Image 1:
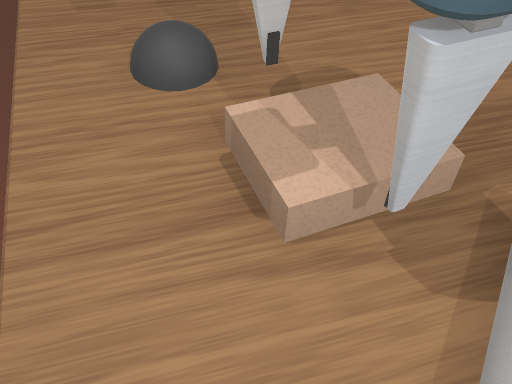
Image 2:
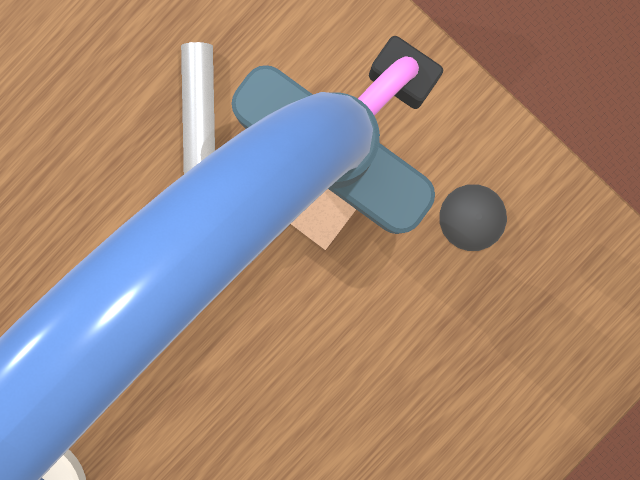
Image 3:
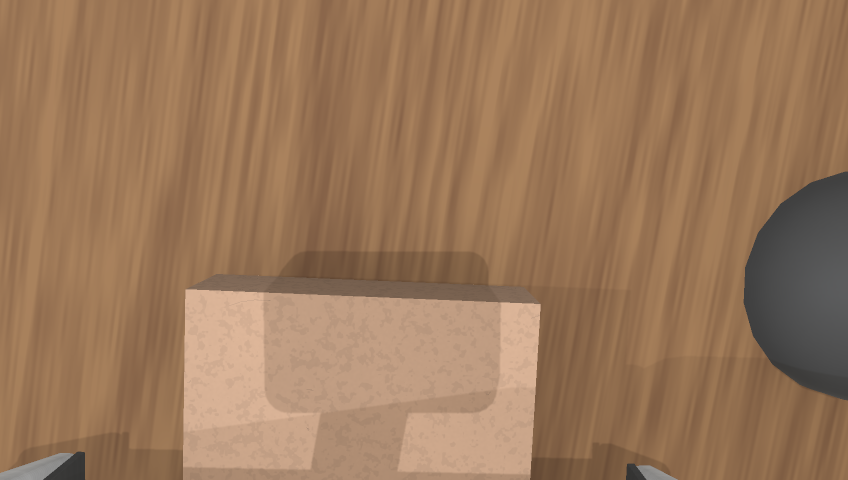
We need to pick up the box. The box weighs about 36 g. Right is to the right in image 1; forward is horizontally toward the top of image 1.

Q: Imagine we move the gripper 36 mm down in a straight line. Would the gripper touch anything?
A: Yes
